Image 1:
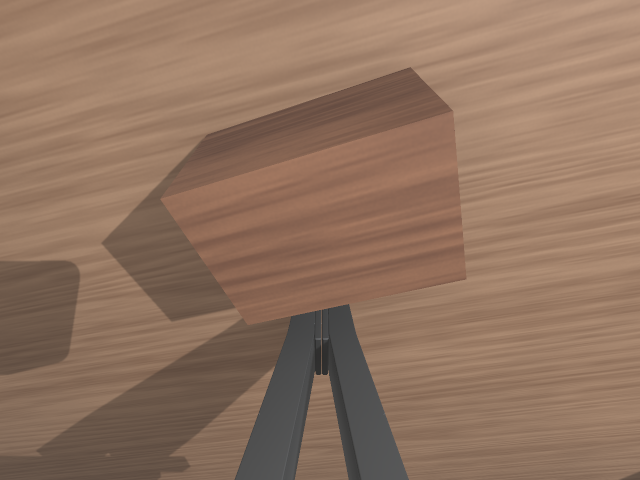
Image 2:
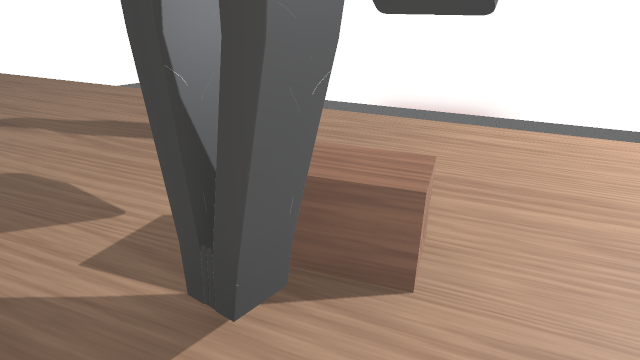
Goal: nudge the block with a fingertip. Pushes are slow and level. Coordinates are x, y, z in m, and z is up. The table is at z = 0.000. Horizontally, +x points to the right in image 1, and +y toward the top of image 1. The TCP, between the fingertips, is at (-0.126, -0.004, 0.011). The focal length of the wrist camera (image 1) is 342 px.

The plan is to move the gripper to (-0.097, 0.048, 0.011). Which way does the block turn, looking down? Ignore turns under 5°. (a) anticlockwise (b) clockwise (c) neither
a

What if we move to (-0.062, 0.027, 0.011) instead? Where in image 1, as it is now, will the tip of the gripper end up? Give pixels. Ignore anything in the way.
(507, 258)
